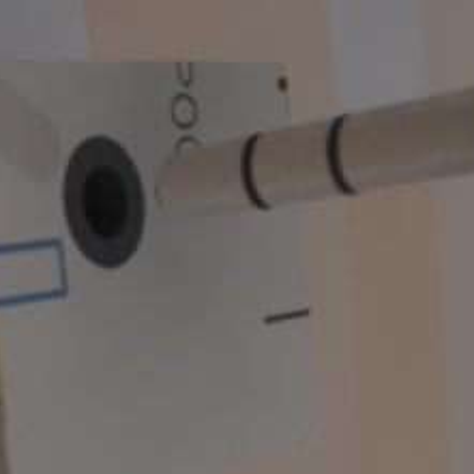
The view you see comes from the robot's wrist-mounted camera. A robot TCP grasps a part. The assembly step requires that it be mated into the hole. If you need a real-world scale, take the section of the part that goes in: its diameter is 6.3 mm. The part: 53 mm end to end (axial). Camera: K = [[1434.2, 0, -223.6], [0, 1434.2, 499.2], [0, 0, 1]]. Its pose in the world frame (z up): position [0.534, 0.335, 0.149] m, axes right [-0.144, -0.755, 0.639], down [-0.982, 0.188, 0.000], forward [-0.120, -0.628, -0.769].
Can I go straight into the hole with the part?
Yes. It's lined up and straight, so push it straight in.
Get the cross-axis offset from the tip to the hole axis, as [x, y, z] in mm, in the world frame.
[0.0, -0.2, 0.0]
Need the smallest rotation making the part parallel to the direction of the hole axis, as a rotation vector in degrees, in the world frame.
[-1, 0, 0]
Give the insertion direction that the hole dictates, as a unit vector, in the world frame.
[0.00, 0.00, -1.00]
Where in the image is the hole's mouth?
x=104, y=202
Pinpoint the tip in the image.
x=169, y=189
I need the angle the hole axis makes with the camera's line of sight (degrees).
53°
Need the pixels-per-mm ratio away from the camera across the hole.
6.6
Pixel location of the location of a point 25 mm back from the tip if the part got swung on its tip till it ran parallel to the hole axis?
x=452, y=133
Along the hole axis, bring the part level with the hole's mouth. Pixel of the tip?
x=103, y=202
